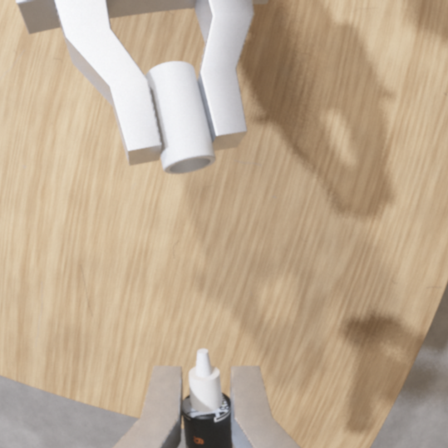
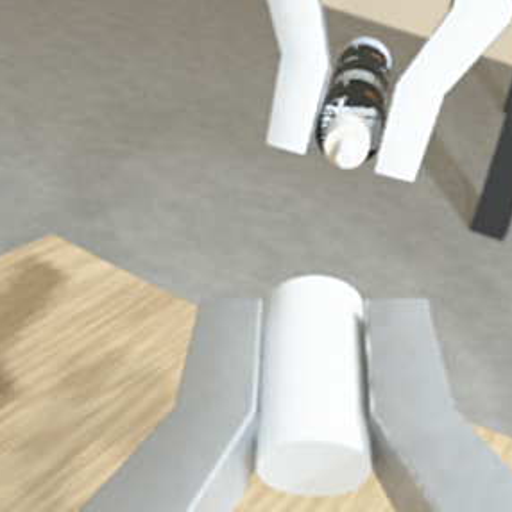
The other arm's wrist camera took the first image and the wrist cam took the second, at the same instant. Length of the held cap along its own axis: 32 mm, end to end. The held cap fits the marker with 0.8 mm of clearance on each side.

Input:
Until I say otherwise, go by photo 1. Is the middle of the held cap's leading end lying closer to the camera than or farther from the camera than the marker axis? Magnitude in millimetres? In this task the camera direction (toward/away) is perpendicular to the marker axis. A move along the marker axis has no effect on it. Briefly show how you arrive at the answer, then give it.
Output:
Photo 1: leading end at [190, 165], marker at [202, 351]
Photo 2: leading end at [313, 308], marker at [343, 158]
Let g be the gap along the axis, d the offset away from photo 1's camera, and s the offset to the right in photo 1
s ≈ -0.3 mm
In photo 1 it looks 55.4 mm out along the axis: 0.87 g + 0.49 d = 55.4
In photo 2 it looks 26.3 mm out along the axis: 0.31 g + 0.95 d + 0.01 s = 26.3
Solving: g = 58.9 mm, d = 8.5 mm
Final answer: farther, 8.5 mm
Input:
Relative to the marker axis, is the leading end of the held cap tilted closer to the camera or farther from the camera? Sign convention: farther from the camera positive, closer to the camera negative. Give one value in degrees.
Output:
-20
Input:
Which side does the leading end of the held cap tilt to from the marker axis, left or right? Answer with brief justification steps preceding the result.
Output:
Leading end at [190, 165]
30 mm back along its center line: [170, 80]
If it were straight, that would be at [184, 68]
The difference has a component of 14.7 px left
At about 3.17 px/mm, that's 14.7 / 3.17 = 4.6 mm
Its rear end leans asin(4.6 / 30) = 9° that way, so its leading end points right
Final answer: right
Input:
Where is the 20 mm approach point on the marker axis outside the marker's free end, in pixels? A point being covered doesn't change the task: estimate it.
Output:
[199, 294]
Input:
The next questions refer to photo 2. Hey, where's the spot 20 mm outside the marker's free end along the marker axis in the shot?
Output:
[337, 188]
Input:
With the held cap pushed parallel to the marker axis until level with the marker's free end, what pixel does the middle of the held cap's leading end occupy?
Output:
[338, 191]
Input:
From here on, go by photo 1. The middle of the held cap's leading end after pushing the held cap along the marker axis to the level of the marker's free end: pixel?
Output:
[201, 339]
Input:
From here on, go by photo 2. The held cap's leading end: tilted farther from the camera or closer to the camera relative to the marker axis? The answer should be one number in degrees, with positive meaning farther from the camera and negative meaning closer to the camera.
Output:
-19
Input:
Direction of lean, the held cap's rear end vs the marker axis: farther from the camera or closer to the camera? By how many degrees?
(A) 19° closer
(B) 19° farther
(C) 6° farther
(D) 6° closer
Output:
B
